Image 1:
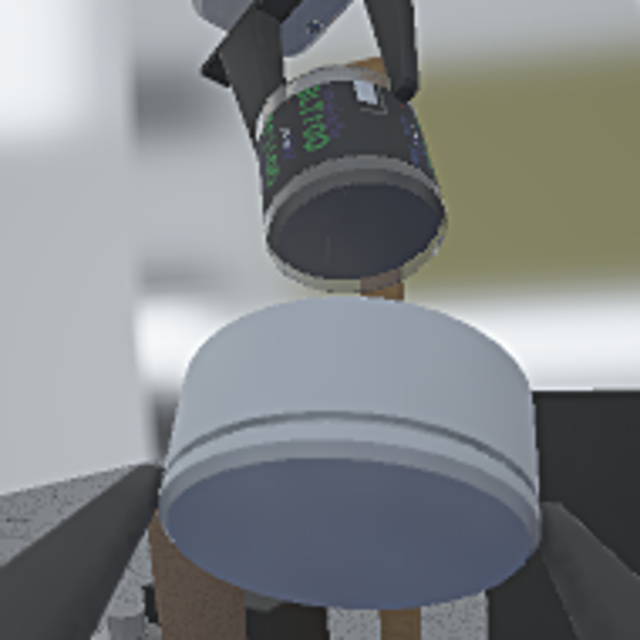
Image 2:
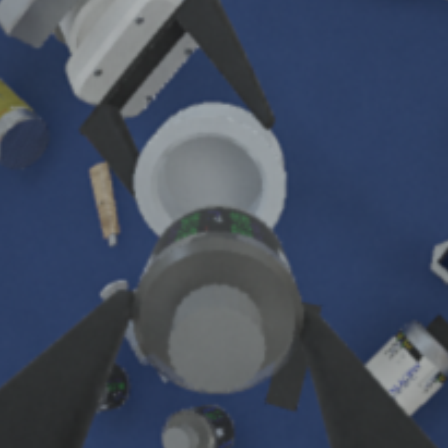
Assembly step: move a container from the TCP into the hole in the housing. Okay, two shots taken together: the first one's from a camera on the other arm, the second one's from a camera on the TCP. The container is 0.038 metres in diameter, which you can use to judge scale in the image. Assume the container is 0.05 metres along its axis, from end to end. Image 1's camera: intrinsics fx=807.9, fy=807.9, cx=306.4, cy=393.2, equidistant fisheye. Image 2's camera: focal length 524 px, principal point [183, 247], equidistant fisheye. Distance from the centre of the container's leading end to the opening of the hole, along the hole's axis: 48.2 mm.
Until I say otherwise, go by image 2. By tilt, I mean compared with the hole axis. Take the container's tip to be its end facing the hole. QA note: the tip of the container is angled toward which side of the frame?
Left
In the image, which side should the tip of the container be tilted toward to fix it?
Right
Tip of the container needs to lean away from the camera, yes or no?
No
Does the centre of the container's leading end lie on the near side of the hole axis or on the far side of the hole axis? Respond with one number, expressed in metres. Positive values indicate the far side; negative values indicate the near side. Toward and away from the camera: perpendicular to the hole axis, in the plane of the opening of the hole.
+0.0035
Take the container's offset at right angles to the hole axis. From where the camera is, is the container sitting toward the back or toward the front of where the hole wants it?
back
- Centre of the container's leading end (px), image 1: [359, 242]
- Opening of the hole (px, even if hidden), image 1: [357, 411]
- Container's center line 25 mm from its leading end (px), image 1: [343, 161]
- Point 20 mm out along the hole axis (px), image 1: [363, 315]
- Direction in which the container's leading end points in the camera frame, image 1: [0.10, 0.85, -0.52]
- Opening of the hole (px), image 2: [208, 189]
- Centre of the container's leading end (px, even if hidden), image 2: [218, 267]
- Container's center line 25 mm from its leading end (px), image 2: [217, 301]
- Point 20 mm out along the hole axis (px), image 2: [201, 210]
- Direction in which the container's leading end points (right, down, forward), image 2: [0.07, -0.29, 0.96]
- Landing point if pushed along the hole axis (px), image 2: [231, 205]
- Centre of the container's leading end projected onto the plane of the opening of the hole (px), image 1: [343, 442]
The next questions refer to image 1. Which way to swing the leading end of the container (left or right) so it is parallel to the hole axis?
Left
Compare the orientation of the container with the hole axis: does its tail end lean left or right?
Left
